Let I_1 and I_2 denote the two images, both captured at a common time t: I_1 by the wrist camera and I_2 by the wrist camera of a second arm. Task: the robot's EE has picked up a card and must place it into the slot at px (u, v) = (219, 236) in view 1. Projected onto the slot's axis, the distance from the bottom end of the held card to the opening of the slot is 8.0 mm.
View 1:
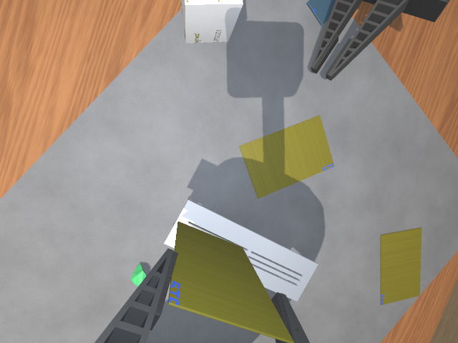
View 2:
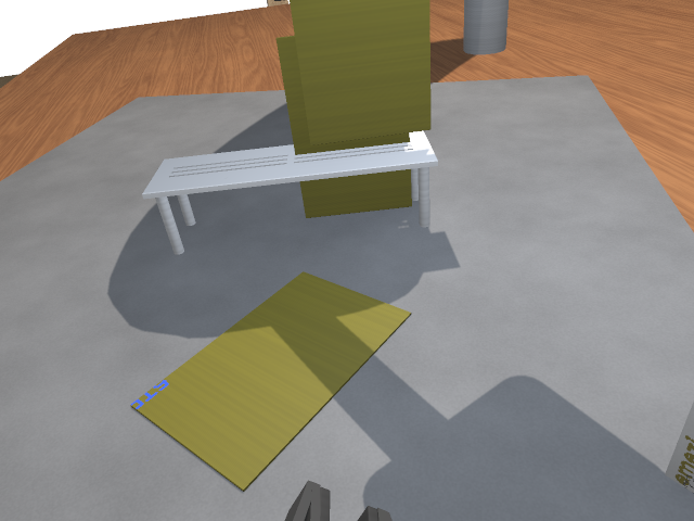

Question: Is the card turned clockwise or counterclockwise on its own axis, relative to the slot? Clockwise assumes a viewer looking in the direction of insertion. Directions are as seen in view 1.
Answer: Counterclockwise
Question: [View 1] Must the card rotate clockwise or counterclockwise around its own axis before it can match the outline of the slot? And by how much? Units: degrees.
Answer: Clockwise, 3°
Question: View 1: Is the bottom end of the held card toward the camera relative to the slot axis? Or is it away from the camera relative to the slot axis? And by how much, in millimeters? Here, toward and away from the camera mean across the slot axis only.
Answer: Toward, 7 mm
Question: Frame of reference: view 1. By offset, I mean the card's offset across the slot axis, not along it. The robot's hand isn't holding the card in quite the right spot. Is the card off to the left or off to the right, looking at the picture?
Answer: It's off to the left.
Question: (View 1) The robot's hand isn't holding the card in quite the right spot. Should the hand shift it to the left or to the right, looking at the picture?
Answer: It should shift it to the right.
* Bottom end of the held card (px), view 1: (211, 235)
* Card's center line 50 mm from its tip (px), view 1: (221, 272)
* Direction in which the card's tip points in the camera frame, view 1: [-0.18, -0.12, 0.98]
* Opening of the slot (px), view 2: (353, 155)
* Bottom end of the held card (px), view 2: (371, 137)
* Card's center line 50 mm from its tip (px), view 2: (361, 15)
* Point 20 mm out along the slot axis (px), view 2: (349, 112)
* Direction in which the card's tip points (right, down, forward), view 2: [0.10, 0.83, 0.55]
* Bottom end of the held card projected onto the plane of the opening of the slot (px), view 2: (372, 154)
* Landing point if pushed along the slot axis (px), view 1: (210, 231)
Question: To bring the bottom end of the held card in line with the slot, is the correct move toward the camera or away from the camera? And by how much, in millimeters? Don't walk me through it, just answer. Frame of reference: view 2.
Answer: Away, 1 mm
